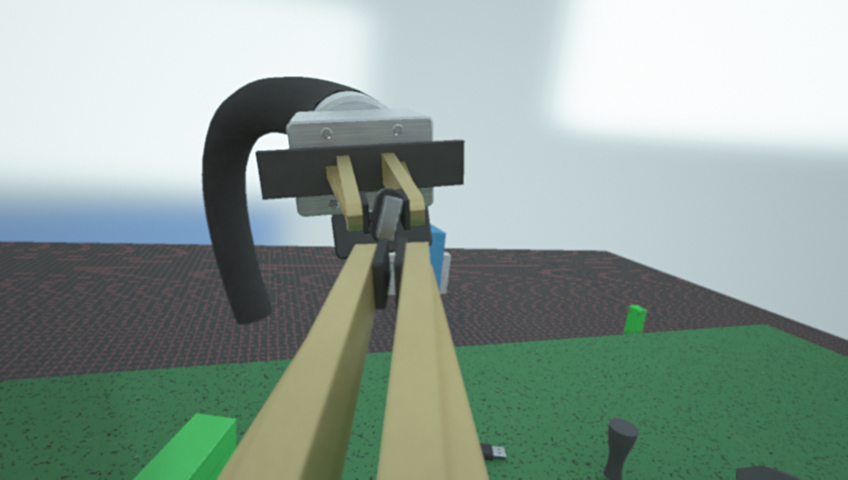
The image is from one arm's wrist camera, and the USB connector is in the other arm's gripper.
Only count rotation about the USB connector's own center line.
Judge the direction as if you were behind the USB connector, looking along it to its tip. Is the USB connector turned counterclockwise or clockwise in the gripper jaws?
counterclockwise
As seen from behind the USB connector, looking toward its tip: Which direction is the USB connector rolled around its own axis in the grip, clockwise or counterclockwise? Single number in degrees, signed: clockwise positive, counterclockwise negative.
-17.7
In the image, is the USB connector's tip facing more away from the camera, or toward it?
toward
